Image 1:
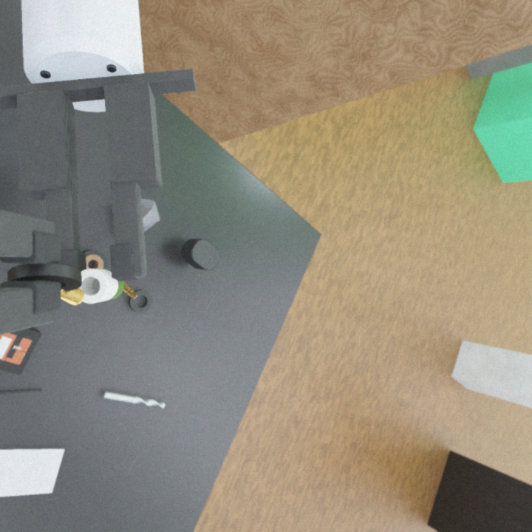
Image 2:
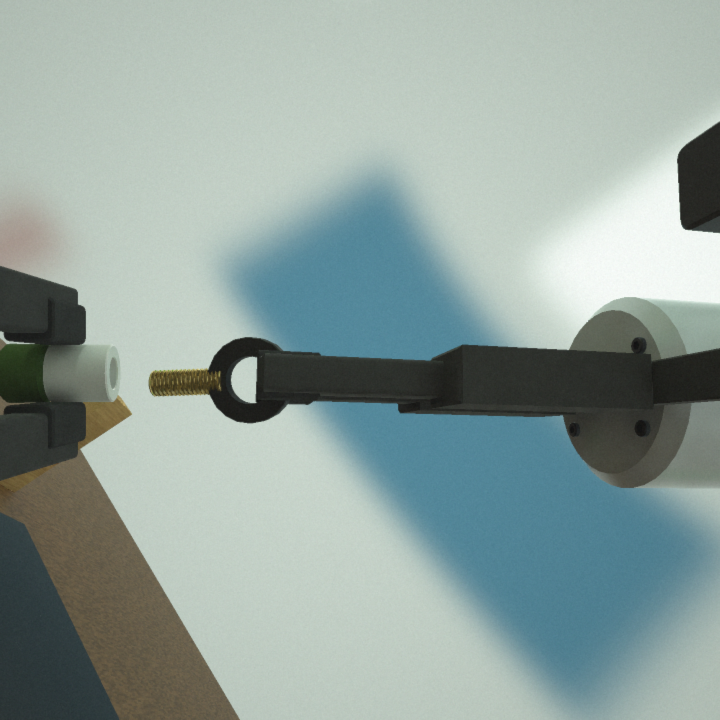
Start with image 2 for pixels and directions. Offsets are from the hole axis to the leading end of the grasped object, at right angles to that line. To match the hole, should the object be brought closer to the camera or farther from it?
Closer
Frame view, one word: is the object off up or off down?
down
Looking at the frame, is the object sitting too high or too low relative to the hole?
Too low
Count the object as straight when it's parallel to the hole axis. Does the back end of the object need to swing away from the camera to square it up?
Yes
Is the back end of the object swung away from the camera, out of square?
No
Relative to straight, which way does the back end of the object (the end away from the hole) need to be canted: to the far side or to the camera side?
Far side
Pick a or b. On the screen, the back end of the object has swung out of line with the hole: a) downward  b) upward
b
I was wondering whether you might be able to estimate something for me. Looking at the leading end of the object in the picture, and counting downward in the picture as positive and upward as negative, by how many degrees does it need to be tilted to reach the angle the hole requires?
-2°
